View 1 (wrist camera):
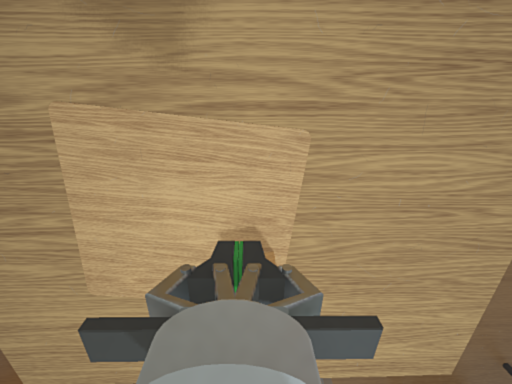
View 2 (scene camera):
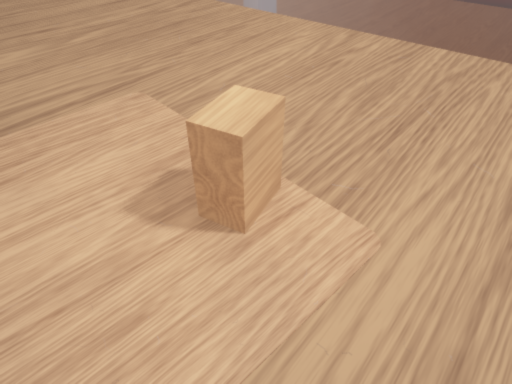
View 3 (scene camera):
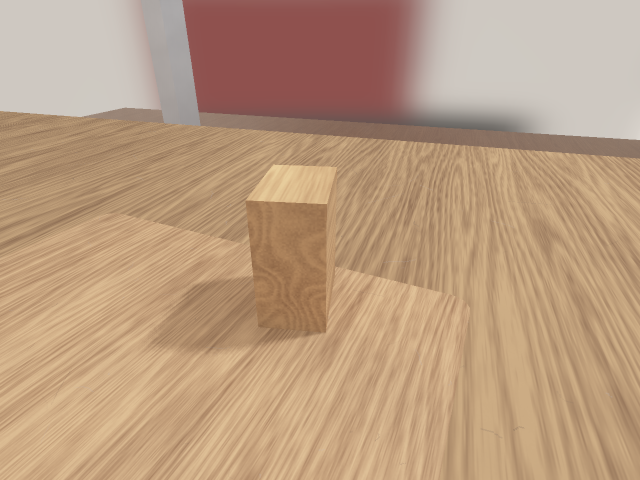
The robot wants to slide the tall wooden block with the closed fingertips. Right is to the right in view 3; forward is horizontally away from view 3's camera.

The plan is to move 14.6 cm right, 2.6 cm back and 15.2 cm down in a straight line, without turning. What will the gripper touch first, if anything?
The tall wooden block
